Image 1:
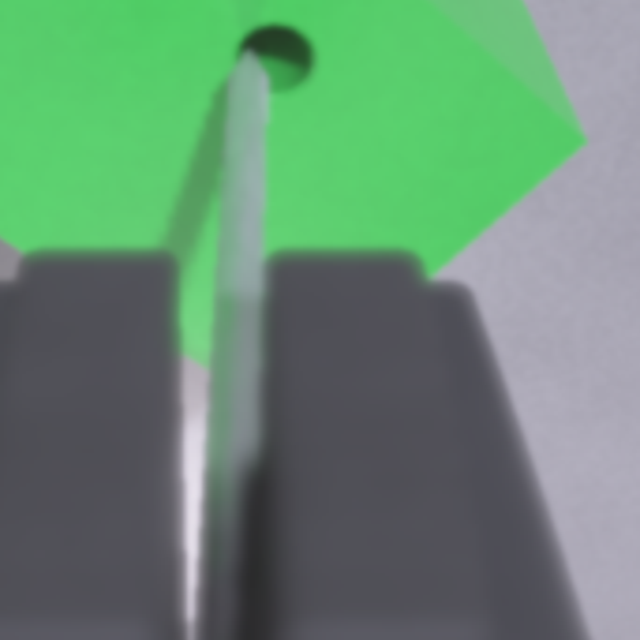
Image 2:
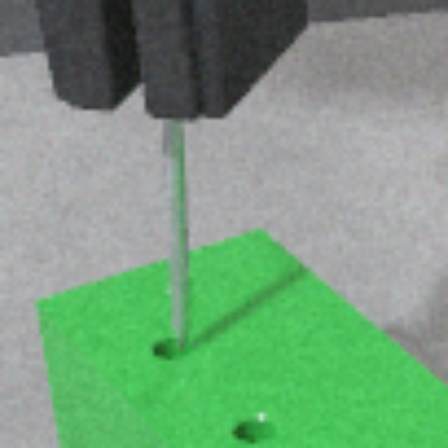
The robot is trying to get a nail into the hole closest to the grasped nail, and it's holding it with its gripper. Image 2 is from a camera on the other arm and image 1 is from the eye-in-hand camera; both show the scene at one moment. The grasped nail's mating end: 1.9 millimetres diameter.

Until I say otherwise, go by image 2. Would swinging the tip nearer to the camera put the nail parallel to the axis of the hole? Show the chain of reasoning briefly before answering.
If it were straight, the nail would be seen about 58° from end-on
It's seen about 61° from end-on
Its tail end leans 61 - 58 = 3° further from the camera, so its tip points nearer to the camera
Answer: No
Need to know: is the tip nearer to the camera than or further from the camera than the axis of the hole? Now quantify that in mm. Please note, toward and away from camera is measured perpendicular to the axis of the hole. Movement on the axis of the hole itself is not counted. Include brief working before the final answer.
Image 2: tip at (183, 350), hole at (173, 346)
Image 1: tip at (249, 51), hole at (274, 61)
Let g be the gap along the axis, d the offset away from image 2's camera, and s the offset to the right in image 2
s ≈ 0.9 mm
In image 2 it looks -0.5 mm out along the axis: 0.85 g + 0.53 d = -0.5
In image 1 it looks -0.6 mm out along the axis: 0.44 g + 0.83 d + 0.35 s = -0.6
Solving: g = 0.1 mm, d = -1.2 mm
Answer: 1.2 mm nearer
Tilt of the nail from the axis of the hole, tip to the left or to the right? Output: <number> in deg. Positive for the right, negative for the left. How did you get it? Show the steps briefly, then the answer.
Tip at (183, 350)
20 mm back along its center line: (174, 161)
If it were straight, that would be at (160, 166)
The difference has a component of 14.3 px to the right
At about 10.96 px/mm, that's 14.3 / 10.96 = 1.3 mm
Its tail end leans asin(1.3 / 20) = 4° that way, so its tip points to the left
Answer: -4
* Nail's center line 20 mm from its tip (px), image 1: (238, 299)
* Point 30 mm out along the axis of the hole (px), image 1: (301, 453)
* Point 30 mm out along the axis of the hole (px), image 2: (137, 62)
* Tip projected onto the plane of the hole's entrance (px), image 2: (183, 352)
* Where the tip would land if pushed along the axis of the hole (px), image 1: (249, 50)
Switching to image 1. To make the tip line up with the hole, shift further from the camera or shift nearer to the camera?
Further
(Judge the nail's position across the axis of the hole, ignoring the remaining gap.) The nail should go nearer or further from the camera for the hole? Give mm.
Further, 0.7 mm.
